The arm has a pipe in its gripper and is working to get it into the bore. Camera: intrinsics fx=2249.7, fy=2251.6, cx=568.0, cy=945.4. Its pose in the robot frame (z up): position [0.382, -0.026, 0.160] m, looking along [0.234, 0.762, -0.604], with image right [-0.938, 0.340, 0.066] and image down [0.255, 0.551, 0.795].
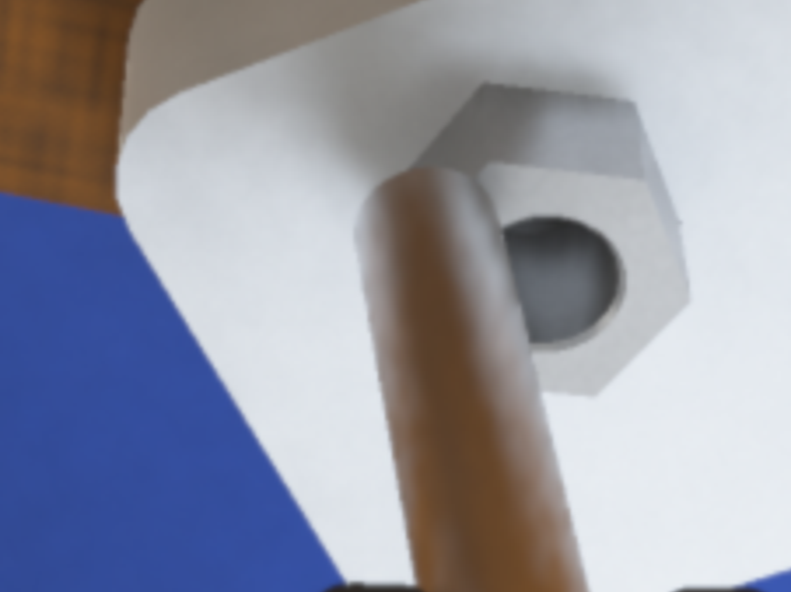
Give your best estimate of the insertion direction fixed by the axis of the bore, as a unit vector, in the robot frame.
[0.00, 0.00, -1.00]
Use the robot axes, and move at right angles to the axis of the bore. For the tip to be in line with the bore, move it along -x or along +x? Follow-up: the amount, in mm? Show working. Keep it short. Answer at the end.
Move right ≈ 8.0 mm, along [-0.95, 0.31, 0.00]
Move to the far side ≈ 5.5 mm, along [0.31, 0.95, 0.00]
x: 8.0 × -0.95 + 5.5 × 0.31 = -5.9 mm
So: 5.9 mm -x
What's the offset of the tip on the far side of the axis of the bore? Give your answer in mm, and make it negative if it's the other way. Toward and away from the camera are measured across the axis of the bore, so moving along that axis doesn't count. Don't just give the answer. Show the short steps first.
Tip at [426, 231], bore at [544, 285]
Gap along the axis ≈ 0.6 mm
Pushed straight in, it lands at [426, 226]
Its miss has a component of 67.3 px to the near side
Scale that way ≈ 12.15 px/mm
Offset = 67.3 / 12.15 = 5.5 mm
So: -5.5
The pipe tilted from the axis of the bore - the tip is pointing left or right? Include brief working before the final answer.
Tip at [426, 231]
30 mm back along its center line: [488, 525]
If it were straight, that would be at [440, 530]
The difference has a component of 48.3 px right
At about 16.47 px/mm, that's 48.3 / 16.47 = 2.9 mm
Its rear end leans asin(2.9 / 30) = 6° that way, so its tip points left
So: left
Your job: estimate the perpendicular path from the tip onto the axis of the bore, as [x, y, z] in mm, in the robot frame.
[-5.8, 7.7, 0.0]
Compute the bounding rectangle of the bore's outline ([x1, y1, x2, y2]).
[469, 220, 619, 347]
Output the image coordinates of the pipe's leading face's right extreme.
[499, 222]
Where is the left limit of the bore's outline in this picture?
[469, 290]
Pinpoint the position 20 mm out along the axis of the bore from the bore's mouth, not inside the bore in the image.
[562, 474]
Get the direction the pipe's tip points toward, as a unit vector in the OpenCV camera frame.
[-0.16, -0.78, 0.60]
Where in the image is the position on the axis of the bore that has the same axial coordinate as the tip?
[545, 291]
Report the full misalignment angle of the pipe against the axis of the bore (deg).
6
